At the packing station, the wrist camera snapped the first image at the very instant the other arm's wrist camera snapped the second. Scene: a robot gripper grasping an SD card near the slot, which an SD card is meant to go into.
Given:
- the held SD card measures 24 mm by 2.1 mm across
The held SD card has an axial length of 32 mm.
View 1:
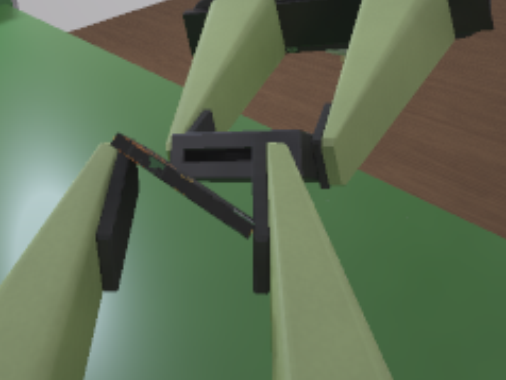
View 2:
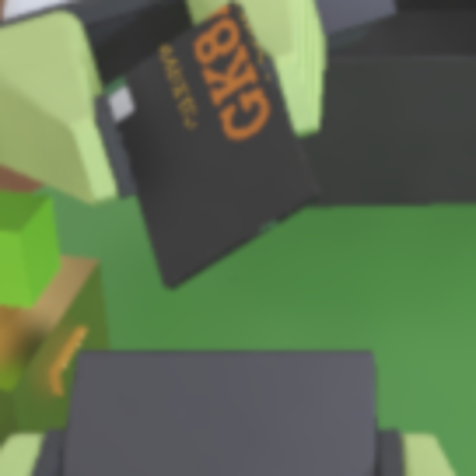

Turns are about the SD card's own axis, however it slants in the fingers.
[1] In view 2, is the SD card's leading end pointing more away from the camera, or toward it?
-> Toward

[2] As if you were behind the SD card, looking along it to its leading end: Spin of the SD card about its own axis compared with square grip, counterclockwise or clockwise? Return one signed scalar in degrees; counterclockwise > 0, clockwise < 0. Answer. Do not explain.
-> -30

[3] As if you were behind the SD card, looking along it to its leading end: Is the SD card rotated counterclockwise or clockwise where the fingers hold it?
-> Clockwise

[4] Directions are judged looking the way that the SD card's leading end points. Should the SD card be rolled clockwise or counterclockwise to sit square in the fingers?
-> Counterclockwise
